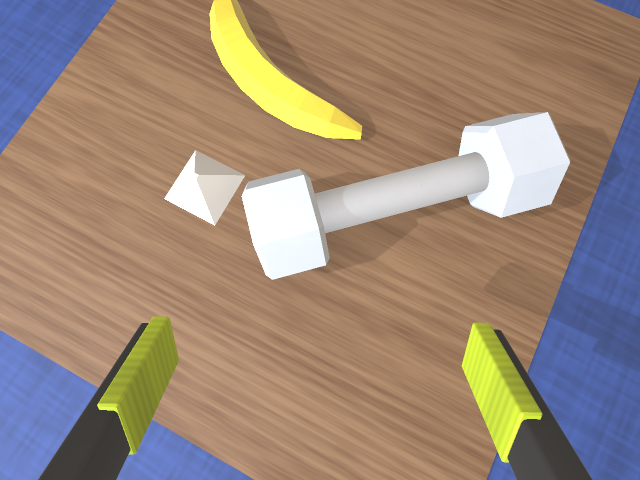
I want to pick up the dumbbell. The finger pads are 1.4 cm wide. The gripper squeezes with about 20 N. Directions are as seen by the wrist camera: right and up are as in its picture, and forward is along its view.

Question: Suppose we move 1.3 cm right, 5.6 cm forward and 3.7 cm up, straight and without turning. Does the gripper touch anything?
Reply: No.

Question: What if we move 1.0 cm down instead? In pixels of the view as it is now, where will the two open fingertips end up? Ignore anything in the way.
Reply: (175, 373) and (466, 378)

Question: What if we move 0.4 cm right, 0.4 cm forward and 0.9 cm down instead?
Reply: (193, 365) and (473, 371)

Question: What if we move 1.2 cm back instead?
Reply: (157, 351) and (484, 357)

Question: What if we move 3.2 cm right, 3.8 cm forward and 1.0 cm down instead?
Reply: (294, 337) and (509, 341)
